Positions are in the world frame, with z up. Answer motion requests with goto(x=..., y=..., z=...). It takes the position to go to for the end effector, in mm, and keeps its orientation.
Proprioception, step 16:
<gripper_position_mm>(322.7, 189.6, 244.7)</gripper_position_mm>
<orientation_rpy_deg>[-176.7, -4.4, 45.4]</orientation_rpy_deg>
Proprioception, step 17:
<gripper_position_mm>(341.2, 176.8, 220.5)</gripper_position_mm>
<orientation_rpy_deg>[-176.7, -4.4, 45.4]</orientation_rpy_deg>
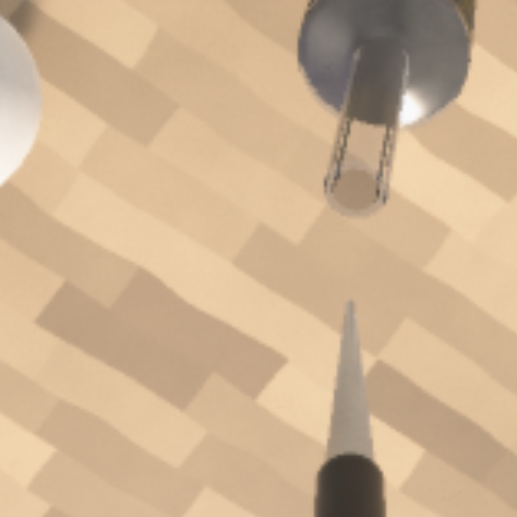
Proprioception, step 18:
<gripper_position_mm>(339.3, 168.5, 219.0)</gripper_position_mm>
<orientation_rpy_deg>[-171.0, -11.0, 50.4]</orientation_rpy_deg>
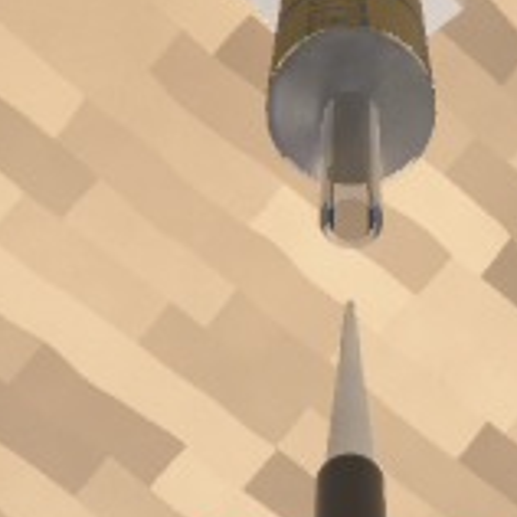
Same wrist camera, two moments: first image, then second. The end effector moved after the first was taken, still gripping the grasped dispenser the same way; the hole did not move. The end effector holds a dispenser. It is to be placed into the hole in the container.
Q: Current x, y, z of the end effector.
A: (339.3, 168.5, 219.0)

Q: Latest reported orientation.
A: [-171.0, -11.0, 50.4]

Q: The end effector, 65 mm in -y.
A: goto(x=339.3, y=103.5, z=219.0)
